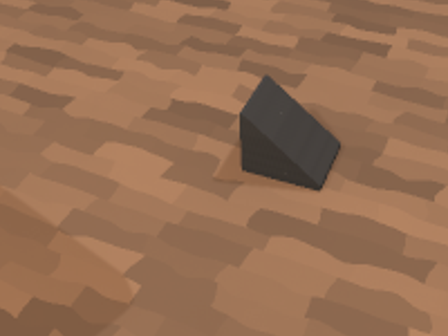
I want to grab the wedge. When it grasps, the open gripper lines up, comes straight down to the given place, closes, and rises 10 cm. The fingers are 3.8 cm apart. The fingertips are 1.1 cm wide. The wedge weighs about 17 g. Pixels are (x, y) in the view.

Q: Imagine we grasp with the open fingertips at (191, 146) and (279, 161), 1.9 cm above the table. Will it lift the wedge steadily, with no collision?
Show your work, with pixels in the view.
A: Way in: clear.
Between the pads: nothing. They close 0.3 cm to the side of it.
Answer: No
